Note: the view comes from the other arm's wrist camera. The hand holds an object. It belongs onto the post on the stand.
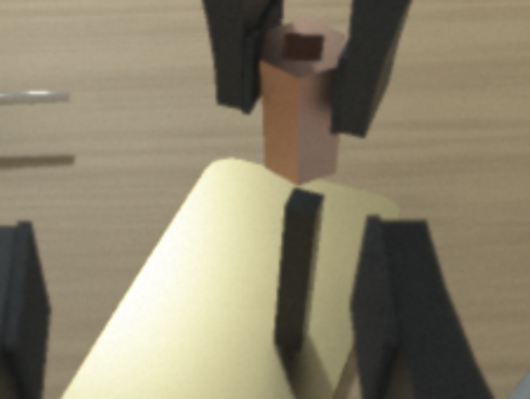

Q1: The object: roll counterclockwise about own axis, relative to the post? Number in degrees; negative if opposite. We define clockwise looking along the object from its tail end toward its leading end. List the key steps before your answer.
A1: Across its leading end, its midline runs from (266, 154) to (337, 158)
Matched to the post, that would run from (268, 148) to (336, 164)
So it's rolled about 12° counterclockwise
Answer: 12
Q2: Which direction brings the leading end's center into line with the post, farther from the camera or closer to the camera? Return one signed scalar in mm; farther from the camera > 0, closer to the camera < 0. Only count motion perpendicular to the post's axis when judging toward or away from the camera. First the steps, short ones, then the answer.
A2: Leading end at (302, 156), post at (304, 200)
Gap along the axis ≈ 10.3 mm
Pushed straight on, it lands at (298, 198)
Its miss has a component of 1.1 px farther from the camera
Scale that way ≈ 3.41 px/mm
Offset = 1.1 / 3.41 = 0.3 mm
Answer: -0.3
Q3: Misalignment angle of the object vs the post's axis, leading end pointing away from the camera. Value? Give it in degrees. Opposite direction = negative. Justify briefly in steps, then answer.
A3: If it were straight, the object would be seen about 52° from end-on
It's seen about 43° from end-on
Its tail end leans 52 - 43 = 9° closer to the camera, so its leading end points farther from the camera
Answer: 9
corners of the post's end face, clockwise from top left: (293, 186), (325, 194), (315, 215), (283, 206)
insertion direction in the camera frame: [0.01, 0.76, 0.65]
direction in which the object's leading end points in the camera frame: [0.09, 0.64, 0.76]
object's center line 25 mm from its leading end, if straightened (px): (313, 39)
